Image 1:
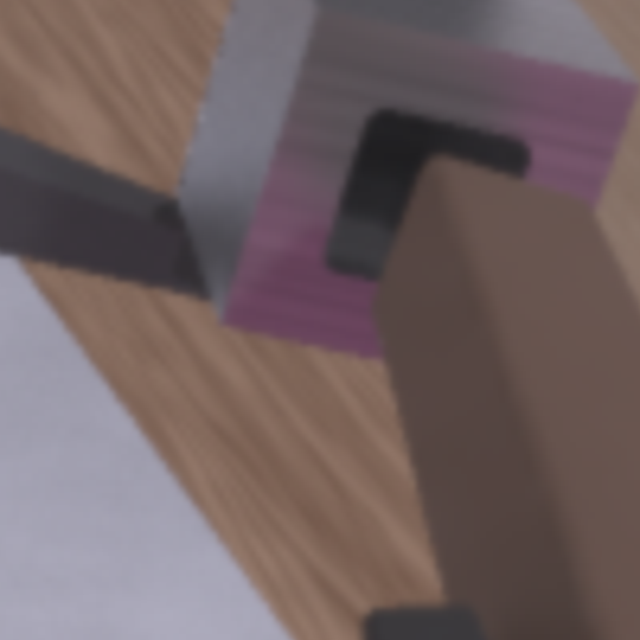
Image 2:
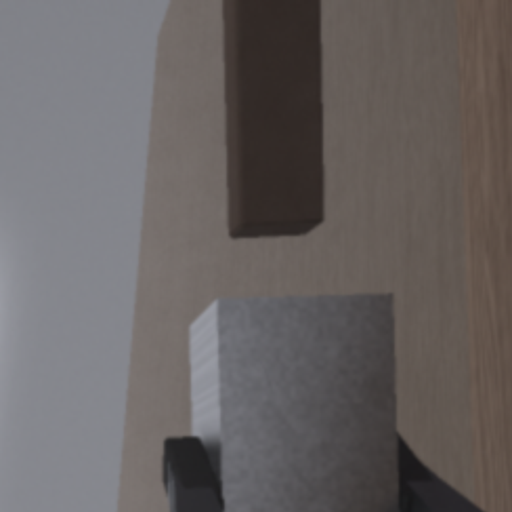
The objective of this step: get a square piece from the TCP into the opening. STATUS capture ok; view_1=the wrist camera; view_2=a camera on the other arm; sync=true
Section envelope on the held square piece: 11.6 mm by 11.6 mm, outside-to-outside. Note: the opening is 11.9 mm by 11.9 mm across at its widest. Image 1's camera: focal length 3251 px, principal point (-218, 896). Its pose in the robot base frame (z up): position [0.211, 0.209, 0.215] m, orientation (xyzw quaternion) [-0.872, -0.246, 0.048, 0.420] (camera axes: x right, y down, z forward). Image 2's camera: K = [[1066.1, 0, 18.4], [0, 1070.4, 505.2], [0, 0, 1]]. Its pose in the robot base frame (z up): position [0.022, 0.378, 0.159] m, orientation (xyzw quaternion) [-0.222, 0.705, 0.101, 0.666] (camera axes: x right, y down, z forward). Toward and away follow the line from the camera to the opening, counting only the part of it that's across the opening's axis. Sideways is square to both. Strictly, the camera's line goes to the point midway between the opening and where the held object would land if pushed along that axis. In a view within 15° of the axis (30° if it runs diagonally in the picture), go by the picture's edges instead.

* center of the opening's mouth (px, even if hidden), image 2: (283, 311)

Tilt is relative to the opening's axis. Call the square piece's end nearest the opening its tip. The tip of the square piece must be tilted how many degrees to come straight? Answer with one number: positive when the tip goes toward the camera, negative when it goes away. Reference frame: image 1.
+4°

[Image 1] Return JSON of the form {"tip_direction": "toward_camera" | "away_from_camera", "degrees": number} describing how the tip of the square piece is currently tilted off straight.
{"tip_direction": "away_from_camera", "degrees": 4}
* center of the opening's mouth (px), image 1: (426, 206)
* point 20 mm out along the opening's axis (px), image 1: (479, 305)
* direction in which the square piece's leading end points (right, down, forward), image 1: [0.08, -0.47, 0.88]
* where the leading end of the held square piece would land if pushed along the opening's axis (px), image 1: (449, 204)

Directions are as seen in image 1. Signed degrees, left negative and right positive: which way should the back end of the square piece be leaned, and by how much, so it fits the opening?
+3°

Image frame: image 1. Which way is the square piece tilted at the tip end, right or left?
Right
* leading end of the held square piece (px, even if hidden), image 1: (480, 259)

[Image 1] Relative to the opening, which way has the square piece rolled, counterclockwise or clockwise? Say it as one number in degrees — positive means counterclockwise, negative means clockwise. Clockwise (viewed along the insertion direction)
-2
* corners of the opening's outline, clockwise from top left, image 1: (370, 104), (537, 142), (480, 306), (317, 269)
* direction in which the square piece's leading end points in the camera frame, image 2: [0.04, 1.00, 0.09]
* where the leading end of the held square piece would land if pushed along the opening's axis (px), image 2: (277, 313)
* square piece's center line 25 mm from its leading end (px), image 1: (526, 385)
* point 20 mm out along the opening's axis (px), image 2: (279, 167)
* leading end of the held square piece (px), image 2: (274, 231)

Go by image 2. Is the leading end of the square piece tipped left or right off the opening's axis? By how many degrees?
0°
